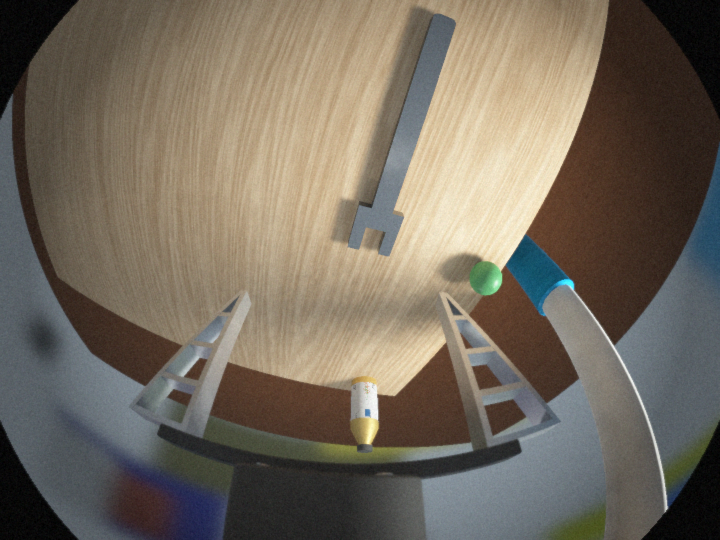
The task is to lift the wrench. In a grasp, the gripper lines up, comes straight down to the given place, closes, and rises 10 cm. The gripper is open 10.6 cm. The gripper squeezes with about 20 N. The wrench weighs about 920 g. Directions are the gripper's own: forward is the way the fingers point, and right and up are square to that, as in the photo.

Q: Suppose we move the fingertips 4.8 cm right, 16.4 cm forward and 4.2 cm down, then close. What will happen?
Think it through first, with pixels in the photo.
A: Open fingertips: [347, 232] and [433, 233]
Their height above the table: 1.1 cm
Way in: clear.
The fingers overlap it by 0.3 cm from their tips.
Width at the pads: 5.6 cm
Once gripped, the pads press on it about 10° from head-on.
Weight: about 920 g
Center of mass: [402, 145], 10.5 cm horizontally from the middle of where it's gripped
That's more twist than the pads can resist.
Answer: It swings in the fingers, since they grip too far from its center of mass.

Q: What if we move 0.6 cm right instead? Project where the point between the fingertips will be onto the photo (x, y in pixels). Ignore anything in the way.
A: [352, 299]

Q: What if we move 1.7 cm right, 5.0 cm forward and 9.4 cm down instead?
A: [366, 336]

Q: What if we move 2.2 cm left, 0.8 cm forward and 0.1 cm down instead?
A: [304, 291]

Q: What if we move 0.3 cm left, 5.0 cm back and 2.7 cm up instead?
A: [317, 344]

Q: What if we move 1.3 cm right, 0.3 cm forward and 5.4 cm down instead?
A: [363, 353]

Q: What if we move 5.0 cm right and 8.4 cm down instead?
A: [408, 376]

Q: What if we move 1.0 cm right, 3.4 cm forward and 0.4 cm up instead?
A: [358, 258]

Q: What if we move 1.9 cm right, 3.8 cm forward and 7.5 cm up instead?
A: [376, 143]
